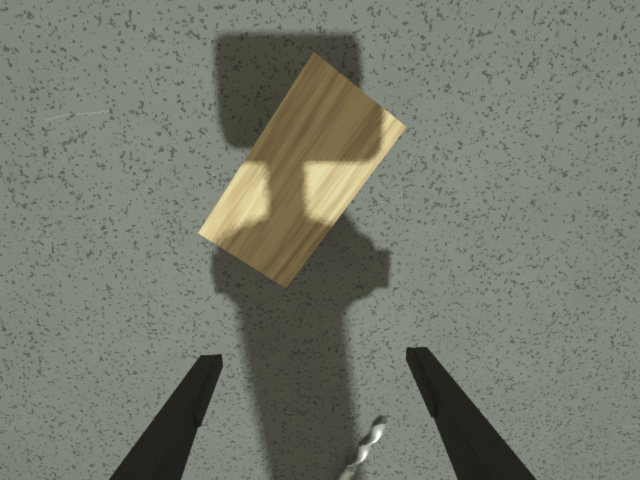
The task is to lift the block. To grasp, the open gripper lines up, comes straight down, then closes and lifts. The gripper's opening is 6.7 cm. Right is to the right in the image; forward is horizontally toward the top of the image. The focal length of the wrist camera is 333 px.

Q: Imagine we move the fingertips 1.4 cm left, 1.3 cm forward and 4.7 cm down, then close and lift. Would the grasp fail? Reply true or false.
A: true

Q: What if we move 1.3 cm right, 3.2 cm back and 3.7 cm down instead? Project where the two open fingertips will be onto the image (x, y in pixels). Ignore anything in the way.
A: (273, 366) and (407, 361)

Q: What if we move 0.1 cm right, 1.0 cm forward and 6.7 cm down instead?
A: (253, 265) and (375, 262)
